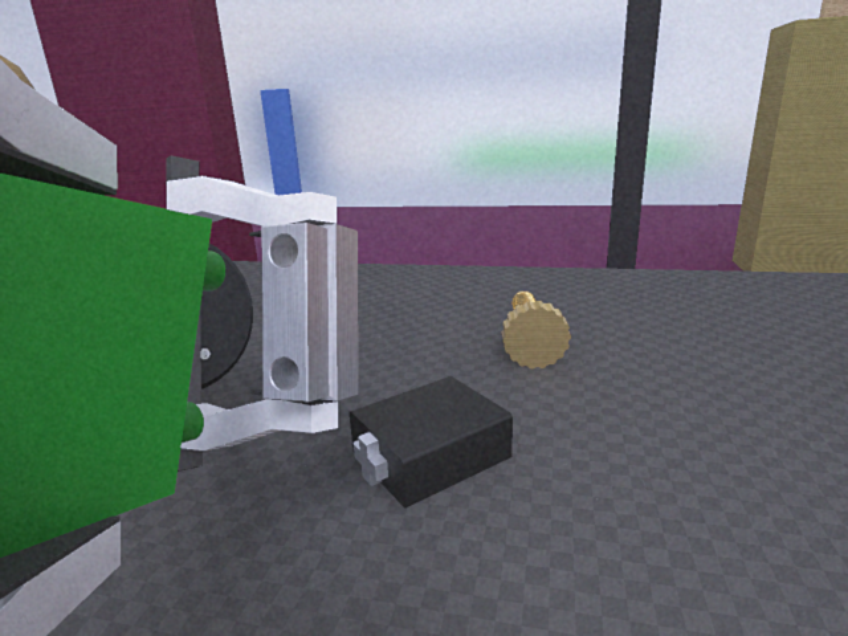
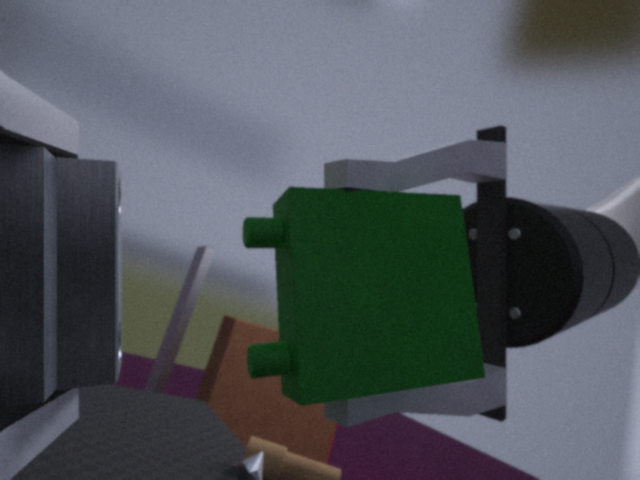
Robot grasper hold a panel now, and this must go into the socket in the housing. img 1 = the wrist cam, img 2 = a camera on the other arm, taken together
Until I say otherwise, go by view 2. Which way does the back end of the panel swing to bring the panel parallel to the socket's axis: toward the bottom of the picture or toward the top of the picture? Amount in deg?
0 degrees
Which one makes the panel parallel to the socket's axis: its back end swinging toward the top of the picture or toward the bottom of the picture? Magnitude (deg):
0 degrees
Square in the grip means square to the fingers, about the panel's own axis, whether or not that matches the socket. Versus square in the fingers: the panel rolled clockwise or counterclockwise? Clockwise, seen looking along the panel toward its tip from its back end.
Clockwise
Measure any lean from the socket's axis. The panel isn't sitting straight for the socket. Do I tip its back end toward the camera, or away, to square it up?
Away
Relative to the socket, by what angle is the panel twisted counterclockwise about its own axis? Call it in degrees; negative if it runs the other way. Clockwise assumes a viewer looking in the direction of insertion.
-11
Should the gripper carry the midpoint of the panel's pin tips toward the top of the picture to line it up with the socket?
Yes
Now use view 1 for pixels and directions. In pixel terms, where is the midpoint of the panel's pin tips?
(201, 346)
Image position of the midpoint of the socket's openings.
(283, 312)
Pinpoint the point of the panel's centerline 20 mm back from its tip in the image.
(116, 353)
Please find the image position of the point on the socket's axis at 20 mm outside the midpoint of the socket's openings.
(232, 312)
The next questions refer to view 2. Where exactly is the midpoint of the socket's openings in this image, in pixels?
(119, 269)
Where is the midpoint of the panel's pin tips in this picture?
(247, 295)
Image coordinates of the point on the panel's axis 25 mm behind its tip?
(336, 290)
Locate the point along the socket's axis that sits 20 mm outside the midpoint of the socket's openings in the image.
(209, 267)
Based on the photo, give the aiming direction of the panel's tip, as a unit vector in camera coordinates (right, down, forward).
[-0.93, 0.00, -0.36]
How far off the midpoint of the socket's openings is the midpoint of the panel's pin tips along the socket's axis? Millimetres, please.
29 mm
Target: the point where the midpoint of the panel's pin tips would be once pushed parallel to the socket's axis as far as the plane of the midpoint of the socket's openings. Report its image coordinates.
(119, 302)
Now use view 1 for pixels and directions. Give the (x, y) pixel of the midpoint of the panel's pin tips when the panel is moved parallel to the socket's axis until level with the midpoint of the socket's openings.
(283, 340)
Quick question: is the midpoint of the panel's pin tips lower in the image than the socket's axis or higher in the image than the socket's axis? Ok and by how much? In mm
7 mm lower
